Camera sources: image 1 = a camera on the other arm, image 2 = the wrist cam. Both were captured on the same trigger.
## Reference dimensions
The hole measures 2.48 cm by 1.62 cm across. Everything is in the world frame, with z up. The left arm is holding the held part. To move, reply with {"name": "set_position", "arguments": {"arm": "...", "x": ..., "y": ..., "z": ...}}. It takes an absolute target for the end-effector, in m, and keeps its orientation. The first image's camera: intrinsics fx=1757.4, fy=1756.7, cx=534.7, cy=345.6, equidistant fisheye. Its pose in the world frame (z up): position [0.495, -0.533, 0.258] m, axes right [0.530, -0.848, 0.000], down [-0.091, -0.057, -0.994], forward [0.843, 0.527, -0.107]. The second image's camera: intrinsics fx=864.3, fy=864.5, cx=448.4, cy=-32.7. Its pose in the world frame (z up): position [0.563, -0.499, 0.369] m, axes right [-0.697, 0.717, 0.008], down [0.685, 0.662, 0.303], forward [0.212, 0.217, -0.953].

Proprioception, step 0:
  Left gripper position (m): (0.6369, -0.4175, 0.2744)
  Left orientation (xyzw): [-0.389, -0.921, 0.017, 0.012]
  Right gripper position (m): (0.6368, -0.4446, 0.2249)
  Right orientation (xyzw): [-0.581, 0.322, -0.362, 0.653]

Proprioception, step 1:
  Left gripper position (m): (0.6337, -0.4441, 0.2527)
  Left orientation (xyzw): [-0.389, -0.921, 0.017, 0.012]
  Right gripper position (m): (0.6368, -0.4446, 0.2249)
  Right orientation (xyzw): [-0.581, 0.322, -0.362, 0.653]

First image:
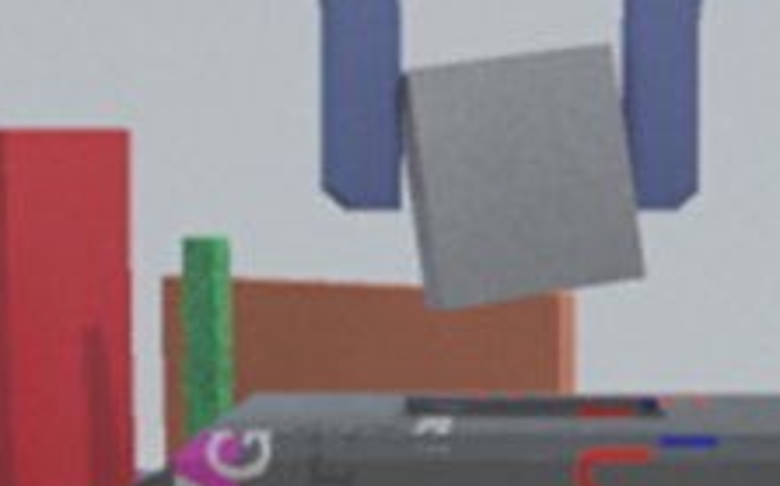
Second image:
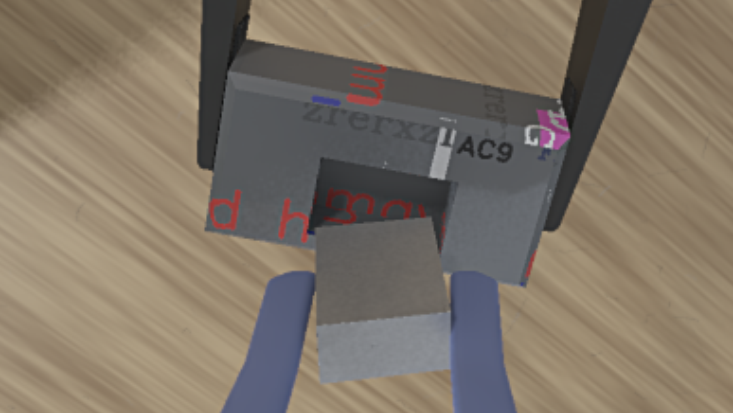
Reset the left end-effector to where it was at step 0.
{"name": "set_position", "arguments": {"arm": "left", "x": 0.6369, "y": -0.4175, "z": 0.2744}}
